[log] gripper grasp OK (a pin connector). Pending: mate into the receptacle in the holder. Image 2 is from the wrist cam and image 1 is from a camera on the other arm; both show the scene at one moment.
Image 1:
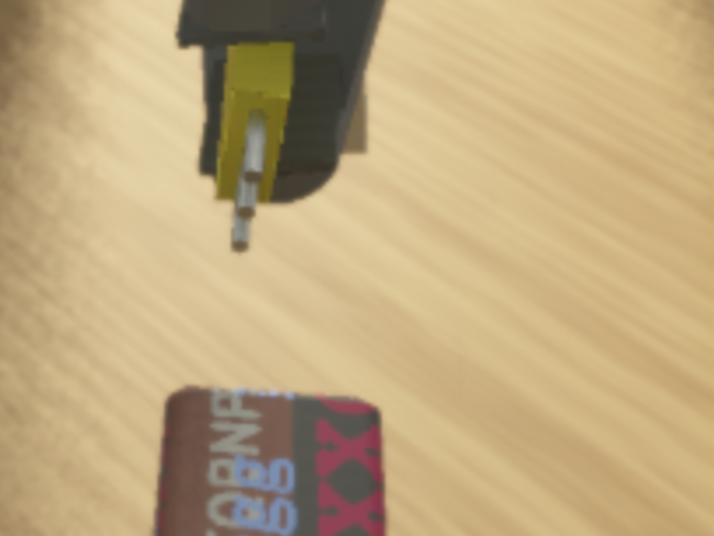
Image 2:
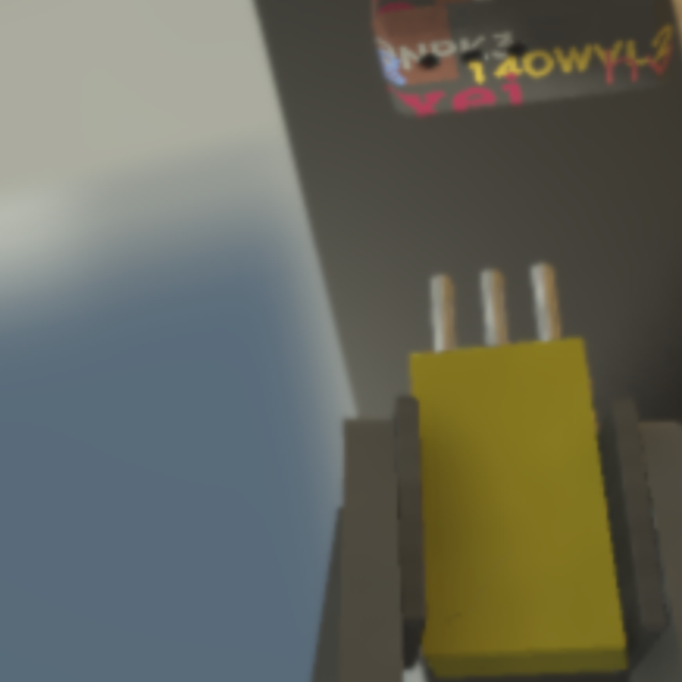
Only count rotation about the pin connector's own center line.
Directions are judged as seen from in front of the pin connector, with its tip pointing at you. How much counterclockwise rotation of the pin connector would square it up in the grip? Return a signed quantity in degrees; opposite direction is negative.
13
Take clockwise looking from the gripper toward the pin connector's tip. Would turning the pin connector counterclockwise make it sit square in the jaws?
no
